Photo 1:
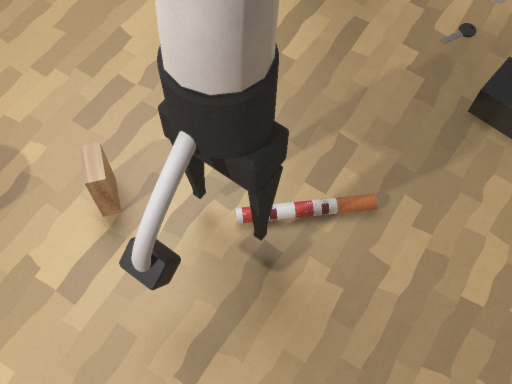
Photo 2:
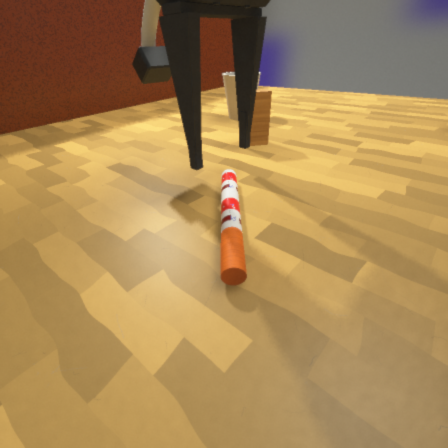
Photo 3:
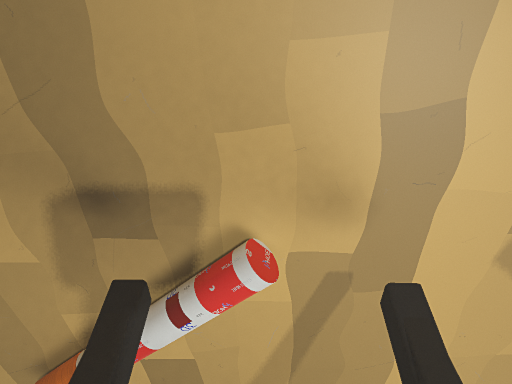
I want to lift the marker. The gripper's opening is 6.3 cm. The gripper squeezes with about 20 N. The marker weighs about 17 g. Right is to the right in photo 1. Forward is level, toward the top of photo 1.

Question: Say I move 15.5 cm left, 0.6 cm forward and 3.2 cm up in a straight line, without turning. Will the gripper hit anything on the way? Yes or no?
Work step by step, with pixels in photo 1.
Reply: Path of the gripper's tip: (229, 213) to (56, 192)
Height above the table: 2.7 cm to 5.9 cm
After 7.6 cm, a finger hits the tall block at (104, 171).
Answer: Yes
